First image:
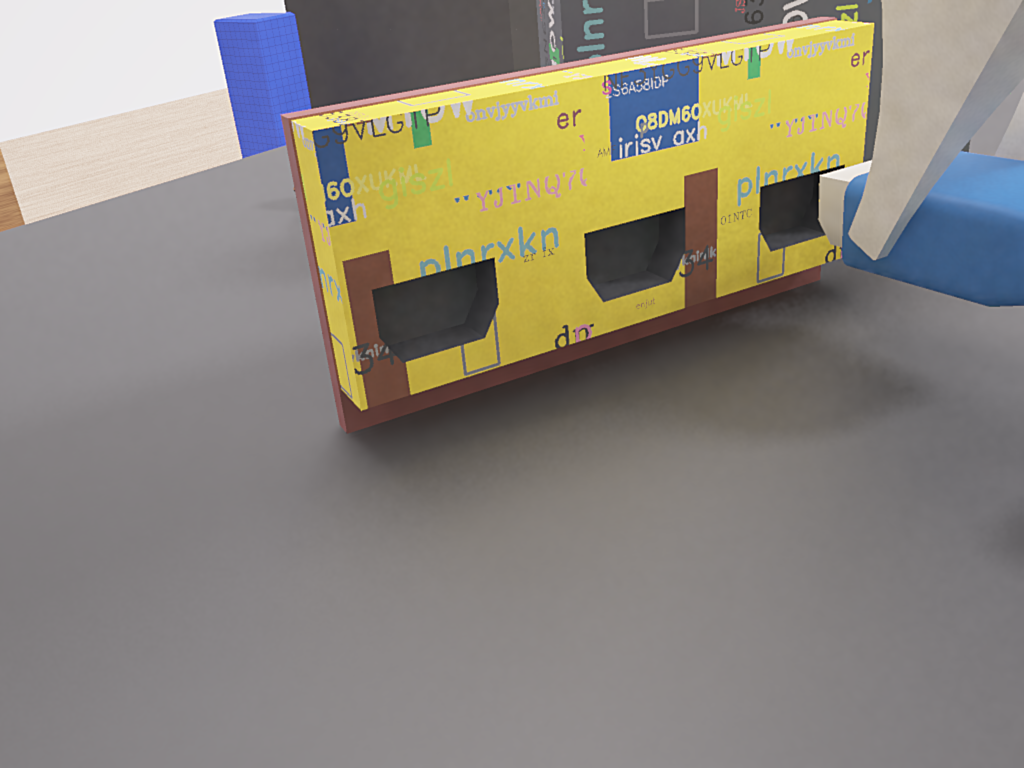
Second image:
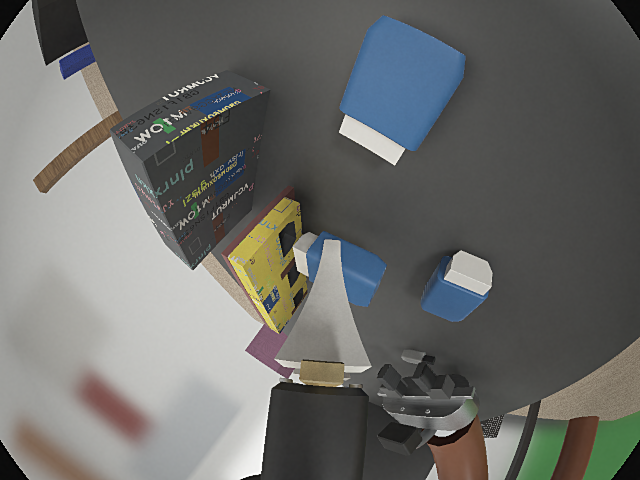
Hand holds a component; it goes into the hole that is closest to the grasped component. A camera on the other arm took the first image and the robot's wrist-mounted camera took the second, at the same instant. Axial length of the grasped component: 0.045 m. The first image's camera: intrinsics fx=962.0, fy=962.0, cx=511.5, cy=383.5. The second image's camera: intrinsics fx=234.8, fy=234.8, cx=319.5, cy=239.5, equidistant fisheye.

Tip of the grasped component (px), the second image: x=302, y=250
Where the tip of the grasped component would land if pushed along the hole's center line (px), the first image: x=812, y=186
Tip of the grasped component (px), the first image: x=860, y=199
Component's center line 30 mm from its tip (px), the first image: x=996, y=228
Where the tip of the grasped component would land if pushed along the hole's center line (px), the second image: x=283, y=240

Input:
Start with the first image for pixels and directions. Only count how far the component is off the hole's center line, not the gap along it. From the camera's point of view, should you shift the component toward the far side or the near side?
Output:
The near side
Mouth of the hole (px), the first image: x=801, y=209

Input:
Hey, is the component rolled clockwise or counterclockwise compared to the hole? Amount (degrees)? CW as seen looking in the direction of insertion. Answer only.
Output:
Counterclockwise, 1°
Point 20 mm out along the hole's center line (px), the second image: x=317, y=252

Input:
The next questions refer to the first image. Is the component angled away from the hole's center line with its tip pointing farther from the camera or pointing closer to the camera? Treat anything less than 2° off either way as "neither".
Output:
neither

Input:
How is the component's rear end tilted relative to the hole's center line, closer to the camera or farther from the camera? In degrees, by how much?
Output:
Farther, 1°

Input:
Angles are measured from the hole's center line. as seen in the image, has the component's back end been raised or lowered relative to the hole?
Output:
it's been raised.
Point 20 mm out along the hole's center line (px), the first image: x=875, y=232

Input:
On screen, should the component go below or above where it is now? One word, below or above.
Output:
below

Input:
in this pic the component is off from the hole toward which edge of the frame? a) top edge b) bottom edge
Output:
a
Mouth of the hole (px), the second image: x=288, y=238
